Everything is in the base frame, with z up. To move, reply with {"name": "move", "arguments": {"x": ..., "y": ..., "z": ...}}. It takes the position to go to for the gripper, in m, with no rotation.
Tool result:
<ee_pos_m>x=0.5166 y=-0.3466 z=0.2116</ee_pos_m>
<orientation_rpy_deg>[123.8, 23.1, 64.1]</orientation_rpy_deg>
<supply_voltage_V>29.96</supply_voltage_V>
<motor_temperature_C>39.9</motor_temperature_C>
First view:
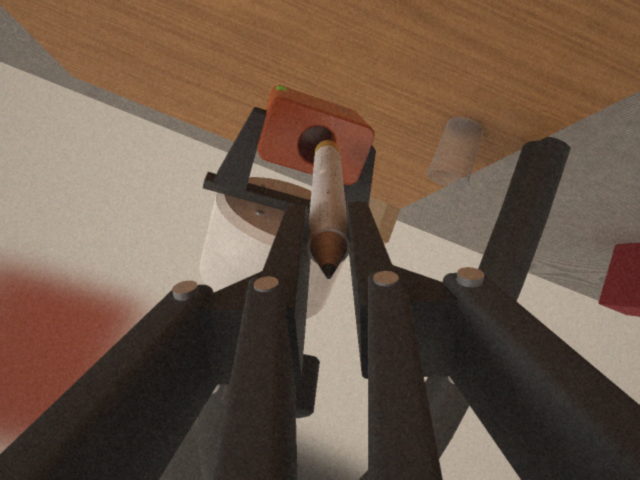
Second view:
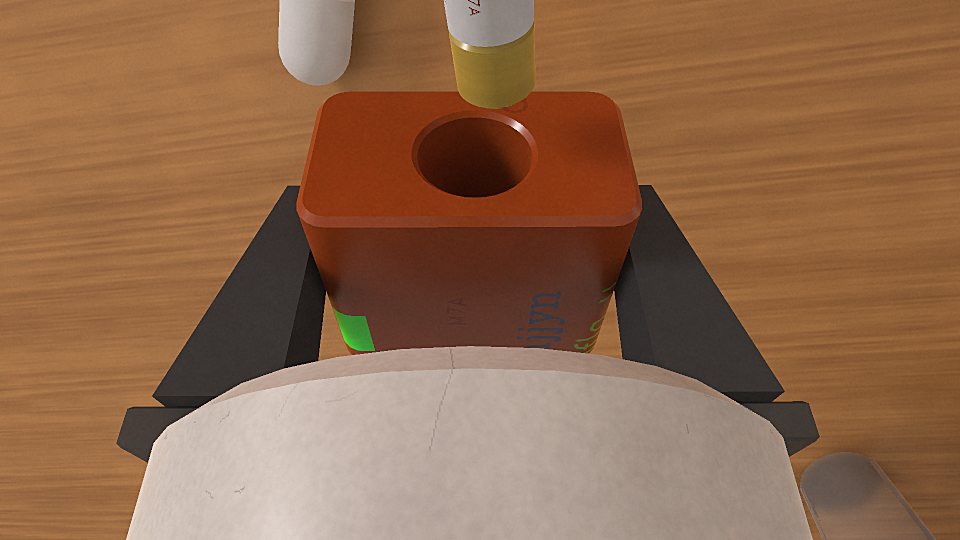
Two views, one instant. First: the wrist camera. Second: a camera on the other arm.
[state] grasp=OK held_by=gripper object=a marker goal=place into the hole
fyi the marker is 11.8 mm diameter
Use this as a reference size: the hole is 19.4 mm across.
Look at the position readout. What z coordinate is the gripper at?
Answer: 0.2116
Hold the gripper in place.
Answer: {"name": "move", "arguments": {"x": 0.5166, "y": -0.3466, "z": 0.2116}}
